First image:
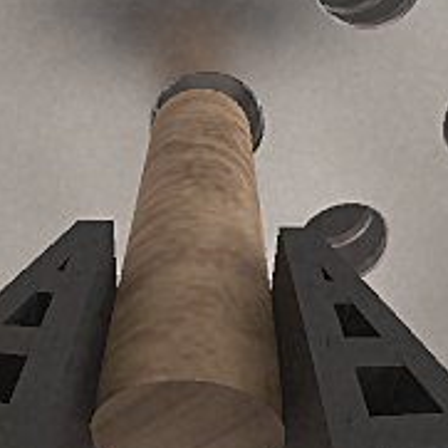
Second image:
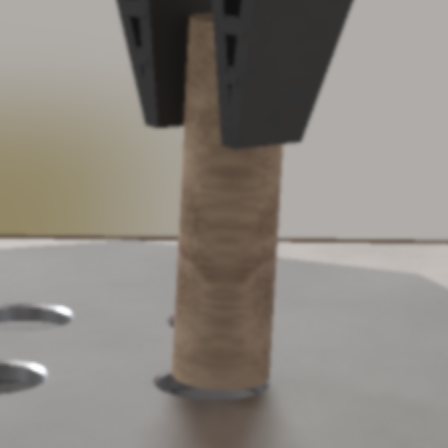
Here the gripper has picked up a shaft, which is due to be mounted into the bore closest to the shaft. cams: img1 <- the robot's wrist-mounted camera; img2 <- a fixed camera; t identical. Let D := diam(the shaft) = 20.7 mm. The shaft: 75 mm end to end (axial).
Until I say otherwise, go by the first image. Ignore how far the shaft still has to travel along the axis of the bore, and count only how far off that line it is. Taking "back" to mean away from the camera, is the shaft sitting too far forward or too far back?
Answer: too far back

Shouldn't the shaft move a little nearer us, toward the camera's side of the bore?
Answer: Yes

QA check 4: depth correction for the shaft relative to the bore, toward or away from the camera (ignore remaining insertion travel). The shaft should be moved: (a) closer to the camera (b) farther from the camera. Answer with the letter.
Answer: a

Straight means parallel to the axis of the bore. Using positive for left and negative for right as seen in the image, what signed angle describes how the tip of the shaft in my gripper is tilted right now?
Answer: -2.0°

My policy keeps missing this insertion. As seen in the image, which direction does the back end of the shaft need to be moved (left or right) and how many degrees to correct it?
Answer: Right, 2.0 degrees

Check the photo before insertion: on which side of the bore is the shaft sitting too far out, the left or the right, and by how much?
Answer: The left, 1 mm

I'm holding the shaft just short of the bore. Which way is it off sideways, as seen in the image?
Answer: Left.

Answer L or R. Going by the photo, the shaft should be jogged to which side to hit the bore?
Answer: R
